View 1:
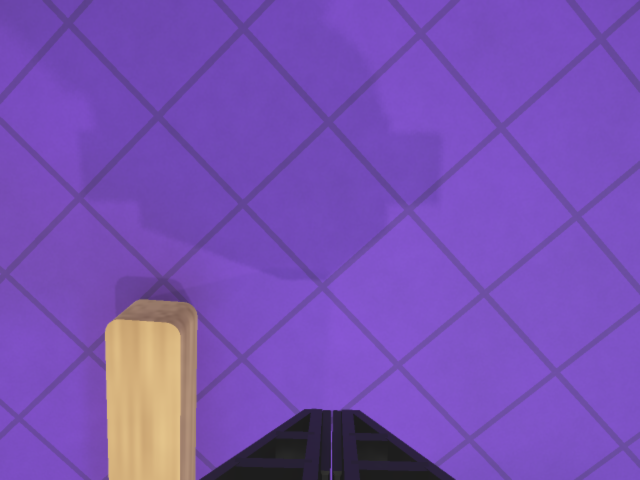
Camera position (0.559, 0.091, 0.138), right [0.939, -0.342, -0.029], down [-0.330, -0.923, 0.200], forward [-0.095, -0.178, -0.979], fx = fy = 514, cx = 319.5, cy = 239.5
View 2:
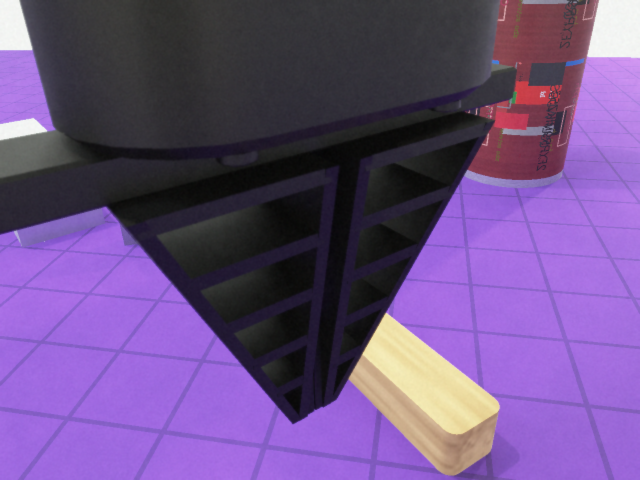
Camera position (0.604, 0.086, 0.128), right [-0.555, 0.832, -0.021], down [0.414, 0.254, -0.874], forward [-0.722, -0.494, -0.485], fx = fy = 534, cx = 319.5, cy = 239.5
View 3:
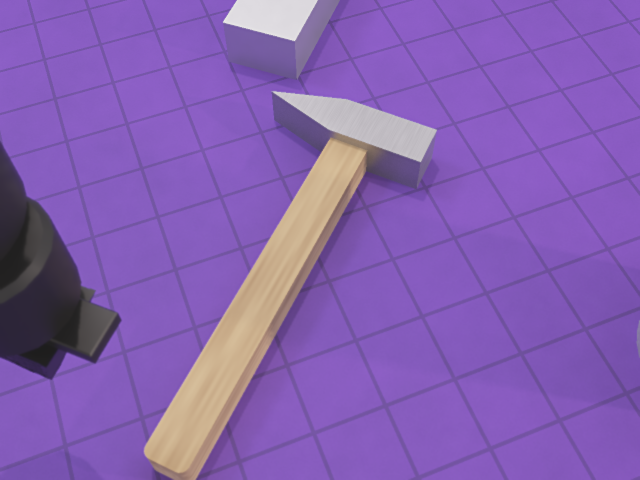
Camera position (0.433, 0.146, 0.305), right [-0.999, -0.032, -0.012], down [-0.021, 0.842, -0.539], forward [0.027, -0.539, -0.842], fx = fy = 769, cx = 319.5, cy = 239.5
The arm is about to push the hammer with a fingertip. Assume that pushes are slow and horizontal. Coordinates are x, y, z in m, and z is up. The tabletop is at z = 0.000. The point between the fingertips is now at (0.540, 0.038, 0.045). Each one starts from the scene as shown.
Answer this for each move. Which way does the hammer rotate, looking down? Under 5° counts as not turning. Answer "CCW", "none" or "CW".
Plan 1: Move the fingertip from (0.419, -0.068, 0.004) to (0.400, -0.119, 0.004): CCW
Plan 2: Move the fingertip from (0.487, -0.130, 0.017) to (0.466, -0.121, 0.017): none
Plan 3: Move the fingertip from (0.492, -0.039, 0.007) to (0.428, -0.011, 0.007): CCW
